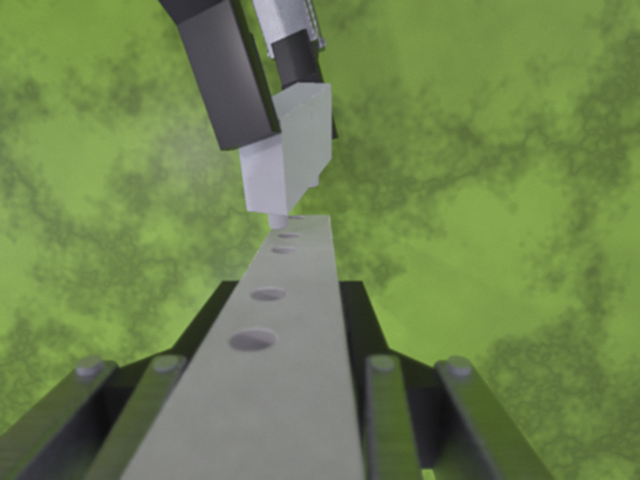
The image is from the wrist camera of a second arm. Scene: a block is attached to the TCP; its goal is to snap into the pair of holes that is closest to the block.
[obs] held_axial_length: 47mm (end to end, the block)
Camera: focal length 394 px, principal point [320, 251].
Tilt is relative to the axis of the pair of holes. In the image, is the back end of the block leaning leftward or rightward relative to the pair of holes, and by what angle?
Leftward, 2°
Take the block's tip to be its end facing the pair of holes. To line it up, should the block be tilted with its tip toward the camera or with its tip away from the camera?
Tilt it 18° with its tip toward the camera.
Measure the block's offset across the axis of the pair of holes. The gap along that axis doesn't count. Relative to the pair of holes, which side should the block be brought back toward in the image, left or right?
Left
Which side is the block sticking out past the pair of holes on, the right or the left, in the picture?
right
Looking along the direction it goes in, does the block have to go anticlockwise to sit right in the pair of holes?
Yes
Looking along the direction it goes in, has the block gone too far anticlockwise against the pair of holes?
No
